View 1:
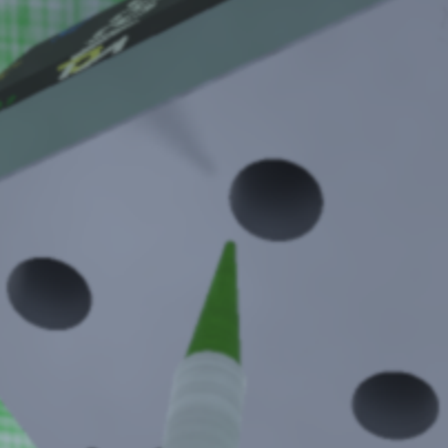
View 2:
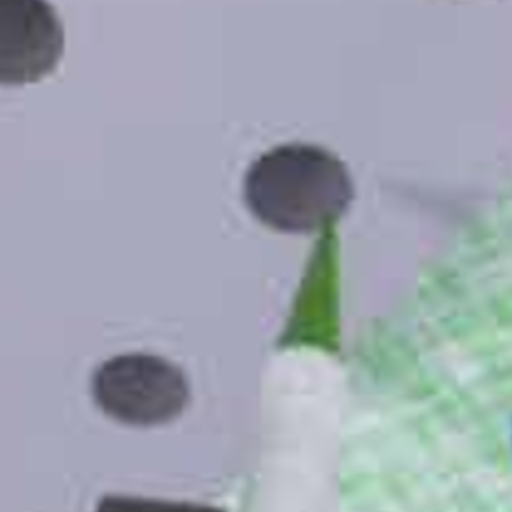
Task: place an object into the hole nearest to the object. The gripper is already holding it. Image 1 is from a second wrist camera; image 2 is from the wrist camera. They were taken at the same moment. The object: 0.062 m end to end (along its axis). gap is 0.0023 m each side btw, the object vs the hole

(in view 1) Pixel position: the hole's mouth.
(275, 200)
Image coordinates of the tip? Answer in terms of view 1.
(230, 245)
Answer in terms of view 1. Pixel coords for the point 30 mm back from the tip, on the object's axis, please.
(202, 431)
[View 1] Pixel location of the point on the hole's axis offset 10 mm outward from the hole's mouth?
(263, 248)
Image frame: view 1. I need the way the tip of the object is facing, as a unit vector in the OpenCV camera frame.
[0.12, -0.69, 0.72]
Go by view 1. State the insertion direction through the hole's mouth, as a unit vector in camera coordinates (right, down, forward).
[0.18, -0.64, 0.75]
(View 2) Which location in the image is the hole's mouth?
(298, 190)
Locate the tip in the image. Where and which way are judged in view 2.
(329, 220)
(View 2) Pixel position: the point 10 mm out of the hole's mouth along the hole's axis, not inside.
(296, 254)
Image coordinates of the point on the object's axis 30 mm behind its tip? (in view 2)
(295, 439)
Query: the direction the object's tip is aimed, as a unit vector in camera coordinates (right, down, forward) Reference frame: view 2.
[0.12, -0.69, 0.72]
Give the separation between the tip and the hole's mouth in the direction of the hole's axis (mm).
8.3 mm
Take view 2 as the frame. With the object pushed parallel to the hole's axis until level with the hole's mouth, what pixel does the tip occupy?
(329, 167)
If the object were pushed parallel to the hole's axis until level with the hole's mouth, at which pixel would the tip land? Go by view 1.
(241, 205)
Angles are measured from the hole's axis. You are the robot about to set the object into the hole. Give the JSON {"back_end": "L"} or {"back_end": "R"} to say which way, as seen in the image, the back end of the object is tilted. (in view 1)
{"back_end": "R"}
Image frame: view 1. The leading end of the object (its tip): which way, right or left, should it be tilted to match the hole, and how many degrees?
Right, 4°
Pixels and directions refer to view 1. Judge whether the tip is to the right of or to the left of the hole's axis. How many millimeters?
Left, 3.5 mm
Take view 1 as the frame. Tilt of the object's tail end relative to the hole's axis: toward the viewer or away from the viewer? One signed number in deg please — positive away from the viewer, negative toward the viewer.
2
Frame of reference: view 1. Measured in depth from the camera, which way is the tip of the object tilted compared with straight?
Toward the camera
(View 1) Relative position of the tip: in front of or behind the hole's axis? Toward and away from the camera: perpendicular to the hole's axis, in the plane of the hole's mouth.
Behind
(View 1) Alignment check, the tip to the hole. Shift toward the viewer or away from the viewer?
Toward
